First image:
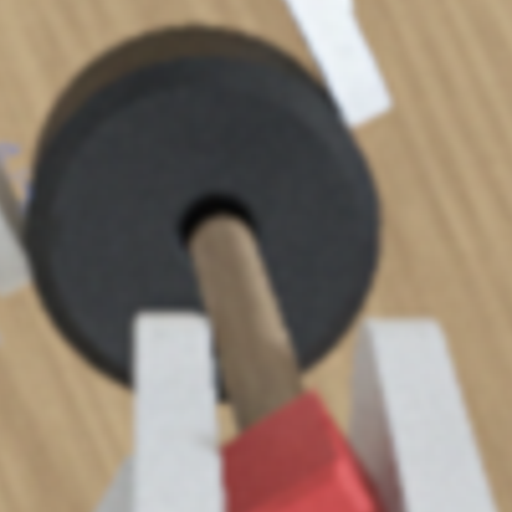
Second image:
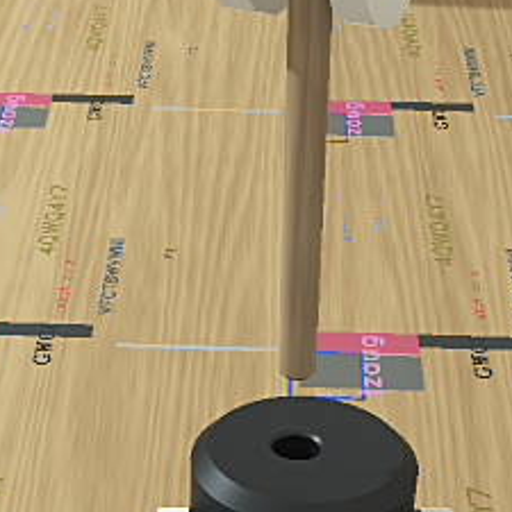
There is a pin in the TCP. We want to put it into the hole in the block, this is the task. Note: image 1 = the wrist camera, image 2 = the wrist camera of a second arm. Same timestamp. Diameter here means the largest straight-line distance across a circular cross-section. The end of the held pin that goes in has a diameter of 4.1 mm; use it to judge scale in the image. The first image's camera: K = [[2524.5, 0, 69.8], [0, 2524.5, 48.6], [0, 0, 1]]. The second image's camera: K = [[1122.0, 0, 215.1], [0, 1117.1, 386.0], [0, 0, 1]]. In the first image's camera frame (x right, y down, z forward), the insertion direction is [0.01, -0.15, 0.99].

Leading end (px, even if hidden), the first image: (221, 245)
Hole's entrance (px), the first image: (215, 232)
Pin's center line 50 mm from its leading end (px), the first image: (291, 477)
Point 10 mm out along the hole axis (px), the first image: (222, 265)
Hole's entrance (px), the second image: (296, 445)
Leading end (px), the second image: (296, 374)
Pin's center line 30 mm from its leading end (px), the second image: (306, 99)
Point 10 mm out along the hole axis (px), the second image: (301, 368)
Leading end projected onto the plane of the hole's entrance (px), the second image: (292, 451)
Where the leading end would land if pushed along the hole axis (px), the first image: (215, 214)
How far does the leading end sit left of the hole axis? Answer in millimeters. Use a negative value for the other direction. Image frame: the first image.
0
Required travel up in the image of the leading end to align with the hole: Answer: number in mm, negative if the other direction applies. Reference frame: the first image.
-1
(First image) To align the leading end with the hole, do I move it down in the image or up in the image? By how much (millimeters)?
Down, 1 mm
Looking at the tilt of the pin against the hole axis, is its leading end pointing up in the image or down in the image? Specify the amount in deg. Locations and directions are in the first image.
0°
